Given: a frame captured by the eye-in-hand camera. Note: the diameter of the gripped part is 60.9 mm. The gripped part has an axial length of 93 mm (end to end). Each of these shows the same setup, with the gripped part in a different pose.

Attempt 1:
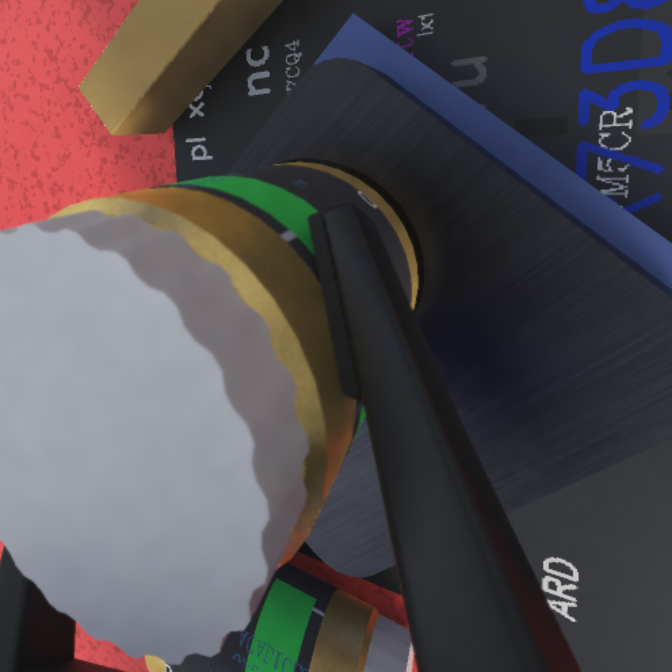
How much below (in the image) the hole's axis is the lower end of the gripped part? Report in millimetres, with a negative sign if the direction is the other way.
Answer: -0.1
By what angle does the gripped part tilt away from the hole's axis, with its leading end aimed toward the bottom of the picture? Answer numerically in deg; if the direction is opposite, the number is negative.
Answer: 0

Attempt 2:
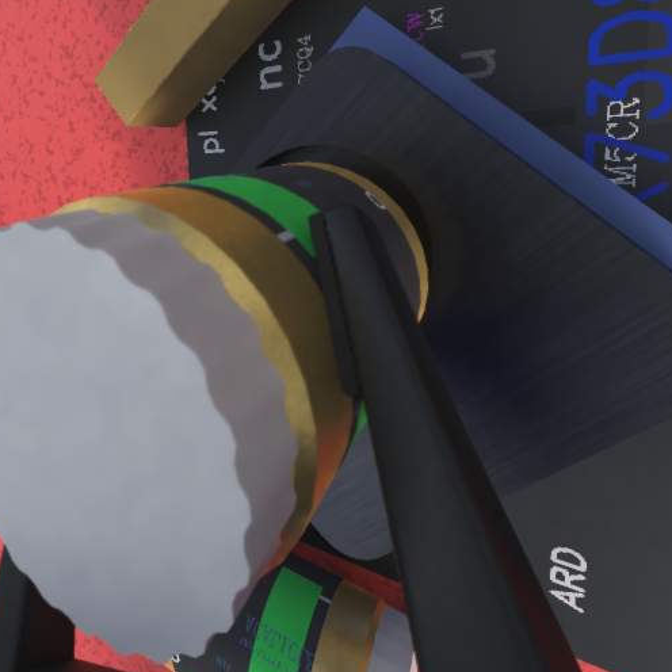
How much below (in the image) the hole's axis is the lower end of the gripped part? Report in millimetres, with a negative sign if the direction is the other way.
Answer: 3.6
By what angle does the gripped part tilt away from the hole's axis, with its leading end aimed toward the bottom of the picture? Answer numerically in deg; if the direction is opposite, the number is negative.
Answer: -1

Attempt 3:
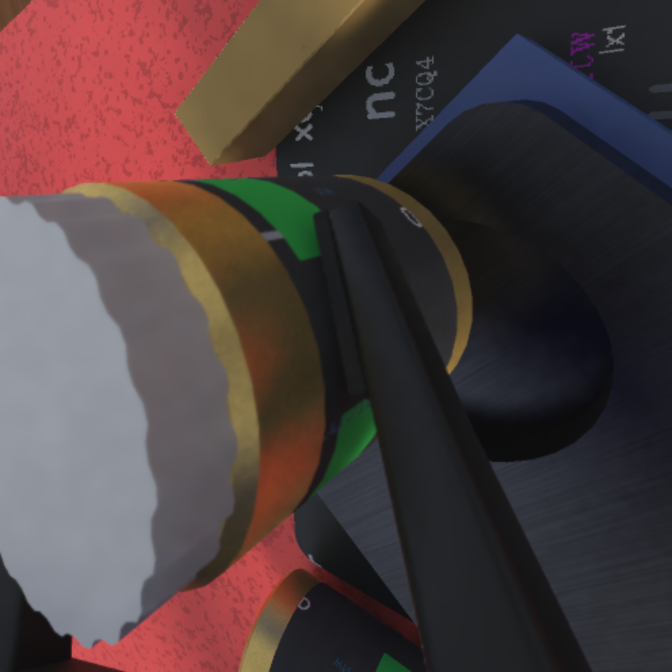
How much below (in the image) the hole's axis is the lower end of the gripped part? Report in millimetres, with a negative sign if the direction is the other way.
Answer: -9.2
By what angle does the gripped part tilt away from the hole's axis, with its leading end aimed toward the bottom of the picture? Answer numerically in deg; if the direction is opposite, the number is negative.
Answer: 6

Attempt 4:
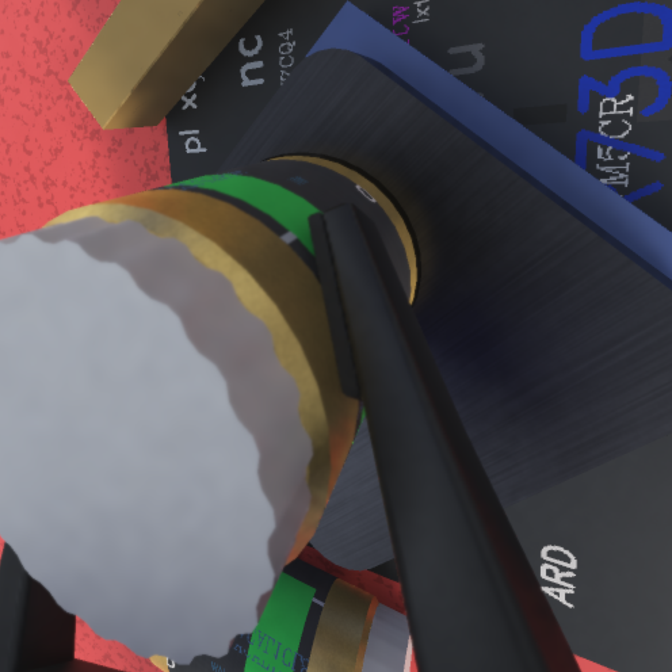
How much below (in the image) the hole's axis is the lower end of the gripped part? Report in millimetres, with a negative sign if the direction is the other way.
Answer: 0.0
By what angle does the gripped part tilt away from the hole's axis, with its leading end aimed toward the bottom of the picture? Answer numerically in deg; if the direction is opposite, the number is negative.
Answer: 0

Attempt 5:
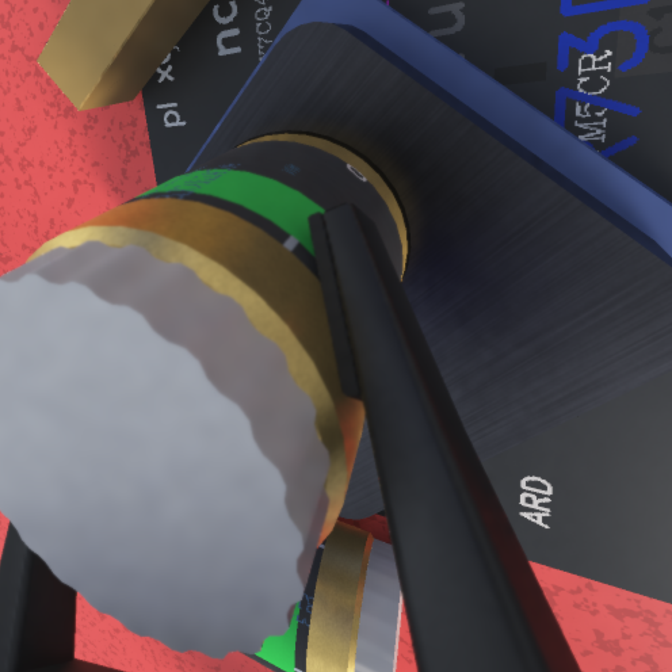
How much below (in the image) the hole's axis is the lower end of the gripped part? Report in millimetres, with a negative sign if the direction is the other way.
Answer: -0.2
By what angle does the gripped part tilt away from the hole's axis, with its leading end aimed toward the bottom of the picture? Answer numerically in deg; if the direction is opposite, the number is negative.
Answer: 0

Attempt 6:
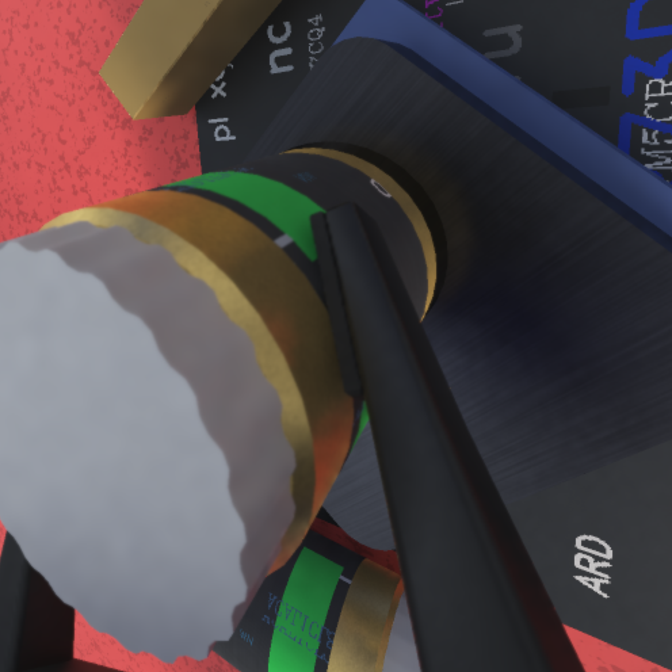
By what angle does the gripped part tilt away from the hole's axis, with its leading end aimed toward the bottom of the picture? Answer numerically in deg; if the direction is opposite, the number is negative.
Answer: 0

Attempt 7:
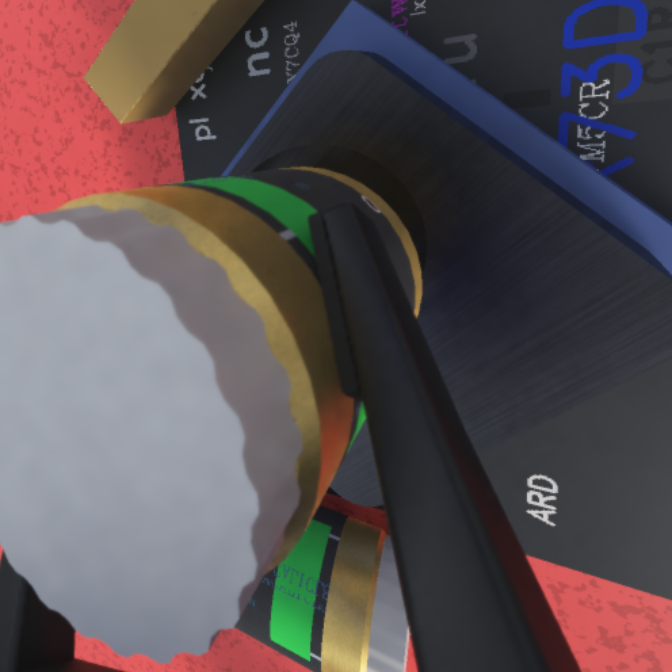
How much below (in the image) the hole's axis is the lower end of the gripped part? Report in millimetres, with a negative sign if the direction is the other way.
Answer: 2.4
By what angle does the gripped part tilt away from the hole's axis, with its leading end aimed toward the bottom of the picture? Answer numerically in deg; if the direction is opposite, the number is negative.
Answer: 7

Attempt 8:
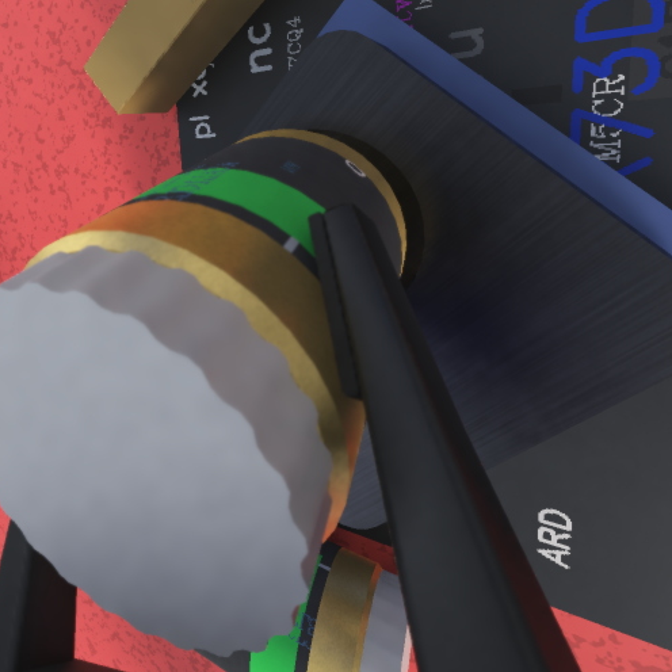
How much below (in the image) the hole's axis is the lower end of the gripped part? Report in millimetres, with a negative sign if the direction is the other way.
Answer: -1.9
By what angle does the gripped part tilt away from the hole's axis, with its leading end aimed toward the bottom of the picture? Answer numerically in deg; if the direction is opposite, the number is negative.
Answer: -8
